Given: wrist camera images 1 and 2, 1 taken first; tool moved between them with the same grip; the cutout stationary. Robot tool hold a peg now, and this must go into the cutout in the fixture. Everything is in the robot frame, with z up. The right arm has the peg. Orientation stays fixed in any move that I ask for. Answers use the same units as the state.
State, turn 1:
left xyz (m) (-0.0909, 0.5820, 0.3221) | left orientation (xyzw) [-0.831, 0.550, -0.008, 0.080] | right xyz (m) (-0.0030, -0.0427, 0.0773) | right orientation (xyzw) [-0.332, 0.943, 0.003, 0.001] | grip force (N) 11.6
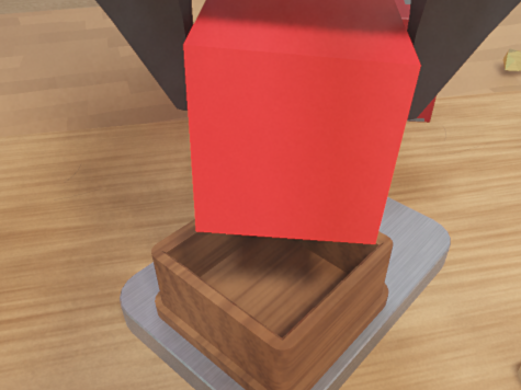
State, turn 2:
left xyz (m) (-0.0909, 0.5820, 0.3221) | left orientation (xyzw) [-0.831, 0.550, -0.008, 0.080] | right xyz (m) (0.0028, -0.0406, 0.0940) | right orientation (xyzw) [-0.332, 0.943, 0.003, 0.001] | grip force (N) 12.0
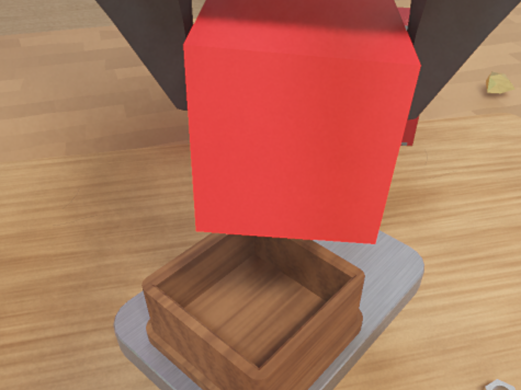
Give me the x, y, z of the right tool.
(0.0028, -0.0406, 0.0940)
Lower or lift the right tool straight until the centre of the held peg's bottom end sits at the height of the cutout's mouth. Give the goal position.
(0.0028, -0.0406, 0.0570)
